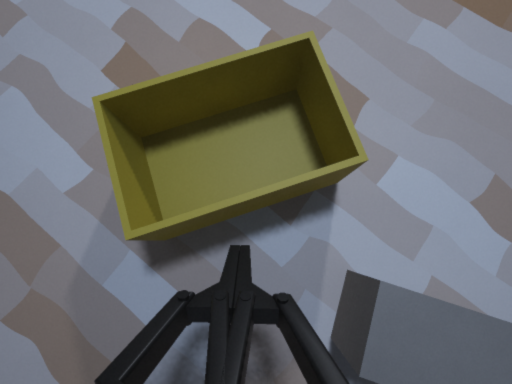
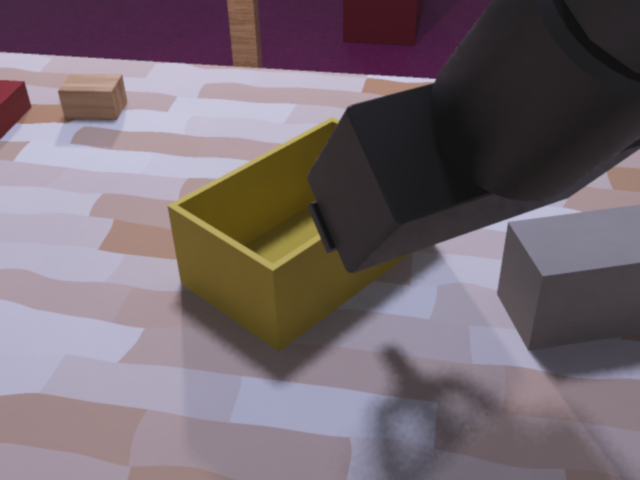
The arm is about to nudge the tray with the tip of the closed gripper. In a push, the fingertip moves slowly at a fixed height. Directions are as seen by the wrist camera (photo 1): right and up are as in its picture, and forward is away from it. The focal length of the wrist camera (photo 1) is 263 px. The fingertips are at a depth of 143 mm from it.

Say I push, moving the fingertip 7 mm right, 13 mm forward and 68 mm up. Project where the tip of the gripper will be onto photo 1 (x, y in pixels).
(253, 131)

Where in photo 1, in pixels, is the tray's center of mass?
(232, 149)

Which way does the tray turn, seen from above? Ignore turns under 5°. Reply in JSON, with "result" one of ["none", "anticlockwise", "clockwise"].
{"result": "anticlockwise"}

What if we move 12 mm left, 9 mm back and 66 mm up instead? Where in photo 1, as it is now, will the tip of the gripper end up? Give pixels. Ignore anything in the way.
(215, 126)
